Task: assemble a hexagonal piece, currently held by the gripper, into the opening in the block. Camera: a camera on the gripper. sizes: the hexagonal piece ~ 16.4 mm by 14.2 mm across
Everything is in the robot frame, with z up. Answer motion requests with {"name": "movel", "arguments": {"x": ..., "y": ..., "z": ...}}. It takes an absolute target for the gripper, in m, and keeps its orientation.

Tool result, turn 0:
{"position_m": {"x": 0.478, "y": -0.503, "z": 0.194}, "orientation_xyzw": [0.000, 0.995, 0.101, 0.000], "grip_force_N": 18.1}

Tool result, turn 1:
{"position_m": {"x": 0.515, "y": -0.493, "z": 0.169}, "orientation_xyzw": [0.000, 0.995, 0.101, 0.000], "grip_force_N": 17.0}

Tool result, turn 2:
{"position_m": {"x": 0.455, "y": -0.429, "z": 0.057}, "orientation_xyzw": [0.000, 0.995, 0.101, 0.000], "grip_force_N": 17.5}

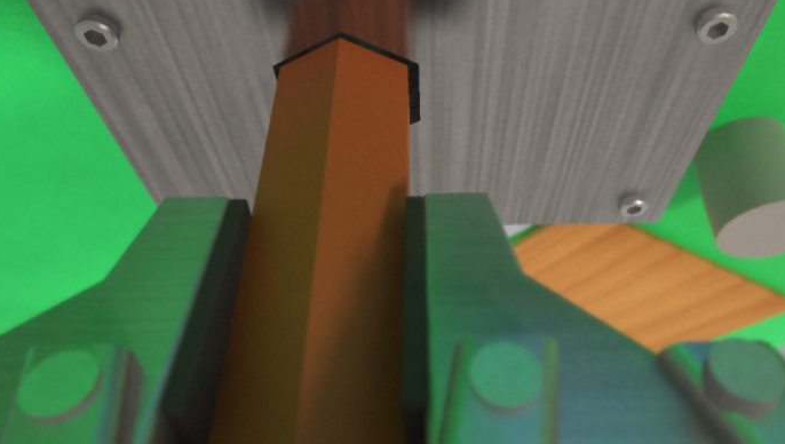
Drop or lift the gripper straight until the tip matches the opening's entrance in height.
{"name": "movel", "arguments": {"x": 0.455, "y": -0.429, "z": 0.057}}
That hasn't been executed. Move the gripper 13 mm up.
{"name": "movel", "arguments": {"x": 0.455, "y": -0.429, "z": 0.070}}
